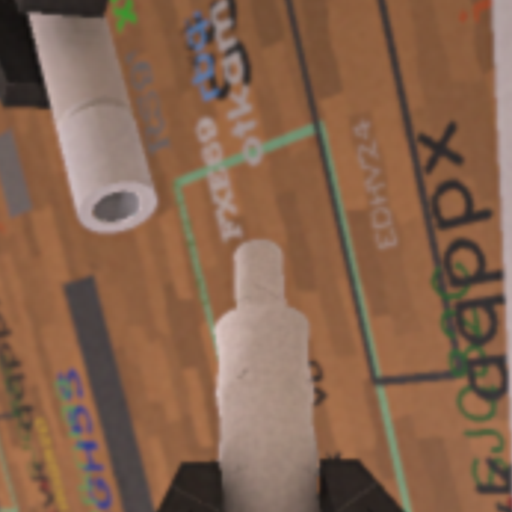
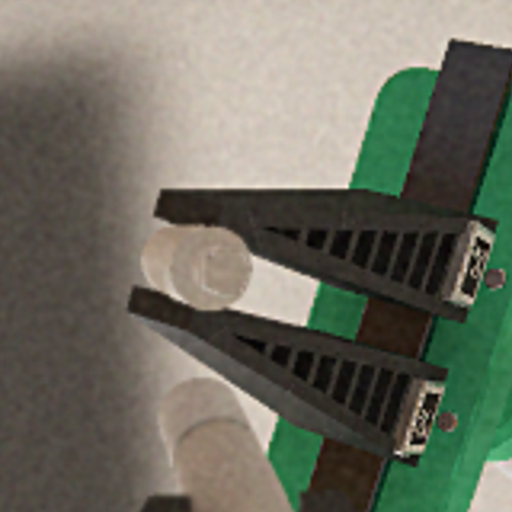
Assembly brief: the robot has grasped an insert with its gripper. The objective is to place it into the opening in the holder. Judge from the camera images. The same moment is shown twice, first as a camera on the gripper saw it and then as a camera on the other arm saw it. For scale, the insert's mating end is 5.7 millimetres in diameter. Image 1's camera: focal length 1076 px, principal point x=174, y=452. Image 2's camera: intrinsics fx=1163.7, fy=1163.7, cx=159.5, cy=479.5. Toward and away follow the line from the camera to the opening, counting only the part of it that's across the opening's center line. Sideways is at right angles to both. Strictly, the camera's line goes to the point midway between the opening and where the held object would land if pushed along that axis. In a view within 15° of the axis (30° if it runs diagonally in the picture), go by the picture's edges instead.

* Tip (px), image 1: x=258, y=253
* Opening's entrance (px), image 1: x=117, y=208
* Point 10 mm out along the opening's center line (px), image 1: x=135, y=275
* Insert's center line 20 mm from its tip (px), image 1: x=265, y=397
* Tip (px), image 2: x=226, y=272
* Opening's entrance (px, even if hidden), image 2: x=199, y=416
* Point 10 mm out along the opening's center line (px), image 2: x=187, y=385
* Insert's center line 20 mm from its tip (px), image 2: x=200, y=266
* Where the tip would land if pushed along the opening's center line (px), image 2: x=243, y=298
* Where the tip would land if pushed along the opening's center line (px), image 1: x=235, y=182

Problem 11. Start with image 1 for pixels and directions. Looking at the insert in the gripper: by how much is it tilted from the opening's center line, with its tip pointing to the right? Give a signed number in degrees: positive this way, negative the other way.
12

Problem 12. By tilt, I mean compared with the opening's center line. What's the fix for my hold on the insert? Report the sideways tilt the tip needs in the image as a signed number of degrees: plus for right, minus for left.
-12°

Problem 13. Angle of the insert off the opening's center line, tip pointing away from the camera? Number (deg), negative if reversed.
6
